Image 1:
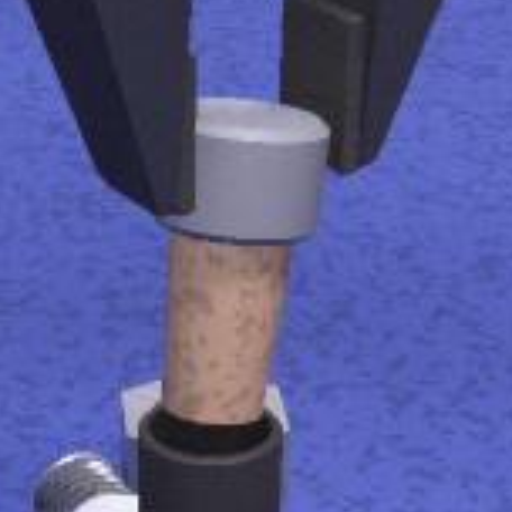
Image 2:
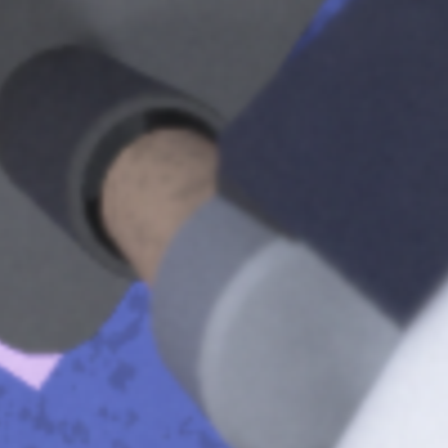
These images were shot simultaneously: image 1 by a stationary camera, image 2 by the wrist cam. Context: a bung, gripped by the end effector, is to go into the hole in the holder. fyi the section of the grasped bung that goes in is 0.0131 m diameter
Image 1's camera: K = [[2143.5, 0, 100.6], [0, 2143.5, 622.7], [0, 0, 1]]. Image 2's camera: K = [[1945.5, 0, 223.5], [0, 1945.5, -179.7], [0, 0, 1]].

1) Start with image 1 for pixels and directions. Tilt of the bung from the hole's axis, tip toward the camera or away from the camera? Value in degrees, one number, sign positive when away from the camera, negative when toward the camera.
-9

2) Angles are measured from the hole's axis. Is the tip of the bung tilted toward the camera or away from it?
toward

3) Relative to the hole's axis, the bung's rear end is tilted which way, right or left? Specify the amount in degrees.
5 degrees right
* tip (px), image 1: [211, 407]
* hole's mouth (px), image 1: [210, 426]
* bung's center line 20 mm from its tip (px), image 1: [231, 231]
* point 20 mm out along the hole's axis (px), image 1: [213, 261]
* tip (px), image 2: [165, 194]
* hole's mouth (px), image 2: [160, 188]
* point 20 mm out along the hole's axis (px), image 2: [229, 236]
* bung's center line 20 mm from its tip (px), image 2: [257, 284]
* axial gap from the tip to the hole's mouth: 2.5 mm
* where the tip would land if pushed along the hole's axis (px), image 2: [158, 188]
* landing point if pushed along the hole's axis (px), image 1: [211, 427]
